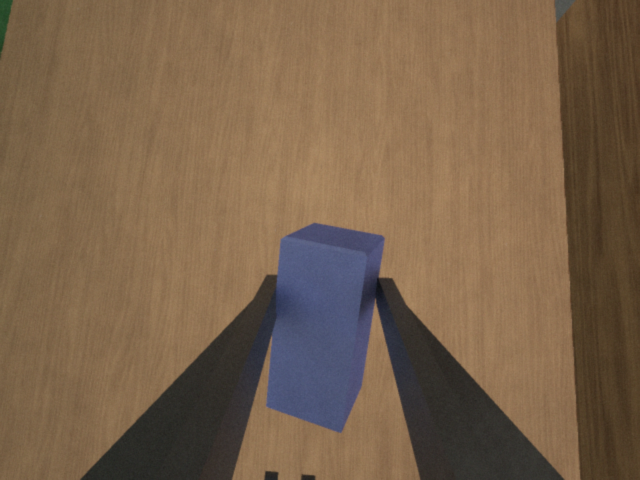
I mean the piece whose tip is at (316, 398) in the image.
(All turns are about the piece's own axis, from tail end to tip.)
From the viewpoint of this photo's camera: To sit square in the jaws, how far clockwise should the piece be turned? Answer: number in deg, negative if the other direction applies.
-18.4
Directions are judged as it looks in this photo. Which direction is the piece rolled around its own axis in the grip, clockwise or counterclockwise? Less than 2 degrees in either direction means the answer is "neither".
clockwise
